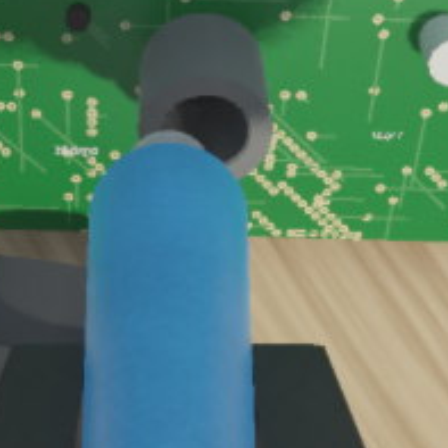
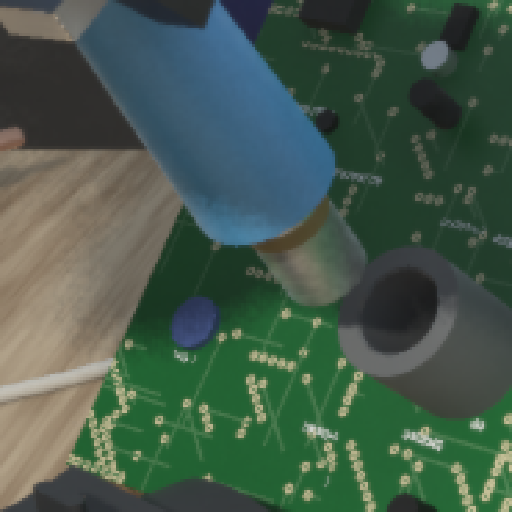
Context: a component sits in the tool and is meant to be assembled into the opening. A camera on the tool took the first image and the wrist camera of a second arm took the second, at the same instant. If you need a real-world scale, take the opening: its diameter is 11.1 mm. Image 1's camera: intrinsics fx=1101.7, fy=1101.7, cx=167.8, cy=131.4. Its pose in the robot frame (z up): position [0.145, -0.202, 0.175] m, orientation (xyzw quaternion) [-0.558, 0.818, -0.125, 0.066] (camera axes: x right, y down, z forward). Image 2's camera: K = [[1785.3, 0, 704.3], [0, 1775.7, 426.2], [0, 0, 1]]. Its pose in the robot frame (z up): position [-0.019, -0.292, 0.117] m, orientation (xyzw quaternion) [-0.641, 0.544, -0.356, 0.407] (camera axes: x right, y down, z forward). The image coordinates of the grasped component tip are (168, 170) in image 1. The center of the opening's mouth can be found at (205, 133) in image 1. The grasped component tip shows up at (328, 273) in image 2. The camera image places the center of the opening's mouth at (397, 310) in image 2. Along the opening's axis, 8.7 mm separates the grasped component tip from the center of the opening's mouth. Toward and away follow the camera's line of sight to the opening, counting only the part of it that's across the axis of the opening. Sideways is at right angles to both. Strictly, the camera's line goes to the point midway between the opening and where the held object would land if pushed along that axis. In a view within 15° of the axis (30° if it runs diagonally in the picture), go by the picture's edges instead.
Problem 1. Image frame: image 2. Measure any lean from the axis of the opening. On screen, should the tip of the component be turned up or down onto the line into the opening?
up
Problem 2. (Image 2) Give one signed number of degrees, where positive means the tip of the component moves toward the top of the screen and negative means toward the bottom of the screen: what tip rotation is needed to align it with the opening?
16
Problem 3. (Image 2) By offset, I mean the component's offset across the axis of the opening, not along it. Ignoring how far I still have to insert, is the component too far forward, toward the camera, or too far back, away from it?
It's too far back.
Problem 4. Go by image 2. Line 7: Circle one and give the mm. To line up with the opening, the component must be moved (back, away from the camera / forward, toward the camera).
Forward, toward the camera, 4.7 mm
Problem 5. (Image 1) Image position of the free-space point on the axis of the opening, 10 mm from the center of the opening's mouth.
(207, 179)
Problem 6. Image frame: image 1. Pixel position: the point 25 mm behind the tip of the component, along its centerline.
(168, 253)
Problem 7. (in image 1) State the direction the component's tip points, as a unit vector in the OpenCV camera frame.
[0.00, -0.30, 0.95]
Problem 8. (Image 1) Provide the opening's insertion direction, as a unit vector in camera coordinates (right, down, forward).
[0.00, -0.56, 0.83]
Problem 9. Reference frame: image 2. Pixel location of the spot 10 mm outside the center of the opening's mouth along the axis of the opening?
(351, 279)
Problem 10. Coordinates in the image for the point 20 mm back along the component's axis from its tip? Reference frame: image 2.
(246, 160)
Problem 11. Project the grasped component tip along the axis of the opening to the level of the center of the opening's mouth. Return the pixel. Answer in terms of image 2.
(368, 301)
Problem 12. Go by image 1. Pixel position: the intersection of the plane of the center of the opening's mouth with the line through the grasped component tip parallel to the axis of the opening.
(168, 130)
